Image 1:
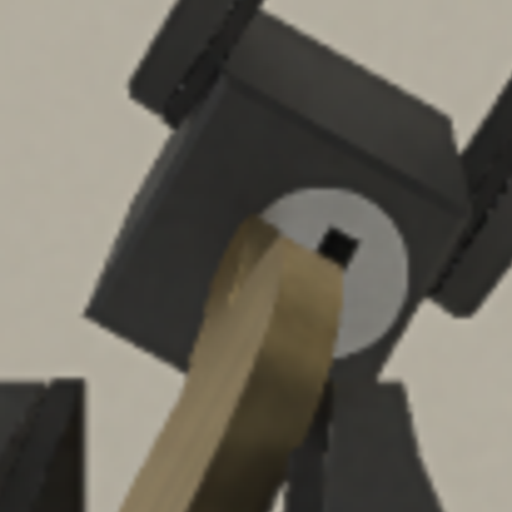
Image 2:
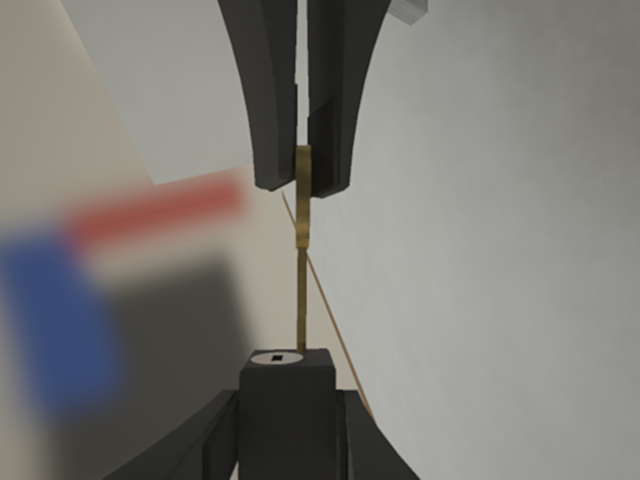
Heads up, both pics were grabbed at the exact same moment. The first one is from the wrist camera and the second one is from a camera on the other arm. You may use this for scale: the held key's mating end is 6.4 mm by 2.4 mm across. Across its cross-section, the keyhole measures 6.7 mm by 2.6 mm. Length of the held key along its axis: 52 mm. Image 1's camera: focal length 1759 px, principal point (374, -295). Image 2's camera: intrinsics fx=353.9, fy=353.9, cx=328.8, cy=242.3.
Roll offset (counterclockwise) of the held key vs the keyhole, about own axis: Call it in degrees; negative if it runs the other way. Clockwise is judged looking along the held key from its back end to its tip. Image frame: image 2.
1
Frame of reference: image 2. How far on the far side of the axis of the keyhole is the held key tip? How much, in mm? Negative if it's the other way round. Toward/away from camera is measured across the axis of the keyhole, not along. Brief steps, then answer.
Image 2: tip at (301, 352), keyhole at (277, 358)
Image 1: tip at (247, 246), keyhole at (323, 273)
Let g be the gap along the axis, d the offset away from image 2's camera, and s the offset to the right in image 2
s ≈ 5.9 mm
In image 2 it looks 1.0 mm out along the axis: 0.98 g + 0.21 d - 0.01 s = 1.0
In image 1 it looks -1.6 mm out along the axis: 0.31 g + 0.86 d - 0.41 s = -1.6
Solving: g = 0.9 mm, d = 0.6 mm
Answer: 0.6
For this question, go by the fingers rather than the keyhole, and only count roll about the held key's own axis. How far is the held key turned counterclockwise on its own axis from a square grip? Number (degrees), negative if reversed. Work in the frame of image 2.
-29
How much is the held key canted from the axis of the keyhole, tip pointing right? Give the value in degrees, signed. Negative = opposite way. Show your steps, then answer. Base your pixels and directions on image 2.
Tip at (301, 352)
50 mm back along its center line: (302, 157)
If it were straight, that would be at (301, 155)
The difference has a component of 1.3 px right
At about 3.83 px/mm, that's 1.3 / 3.83 = 0.3 mm
Its back end leans asin(0.3 / 50) = 0° that way
Answer: 0
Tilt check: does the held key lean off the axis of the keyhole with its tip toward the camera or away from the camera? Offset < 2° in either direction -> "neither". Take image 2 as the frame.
neither
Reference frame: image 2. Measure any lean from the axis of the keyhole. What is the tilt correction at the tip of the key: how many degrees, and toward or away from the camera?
2° away from the camera
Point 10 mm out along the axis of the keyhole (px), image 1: (320, 321)
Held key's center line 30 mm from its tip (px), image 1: (206, 428)
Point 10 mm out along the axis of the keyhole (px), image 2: (277, 316)
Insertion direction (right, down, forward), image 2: [0.01, 1.00, -0.10]
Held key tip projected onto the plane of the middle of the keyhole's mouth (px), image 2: (301, 356)
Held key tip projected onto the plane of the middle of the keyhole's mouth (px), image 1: (248, 242)
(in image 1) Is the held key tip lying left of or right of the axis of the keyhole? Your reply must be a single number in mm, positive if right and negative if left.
-5.6
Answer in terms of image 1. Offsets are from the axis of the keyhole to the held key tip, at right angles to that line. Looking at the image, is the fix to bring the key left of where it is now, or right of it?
The fix is to bring it right.
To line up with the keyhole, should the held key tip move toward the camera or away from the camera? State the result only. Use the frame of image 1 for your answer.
Away
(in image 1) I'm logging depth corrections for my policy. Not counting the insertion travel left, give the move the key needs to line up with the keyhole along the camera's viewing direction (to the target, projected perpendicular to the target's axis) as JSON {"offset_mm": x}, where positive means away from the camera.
{"offset_mm": 1.7}
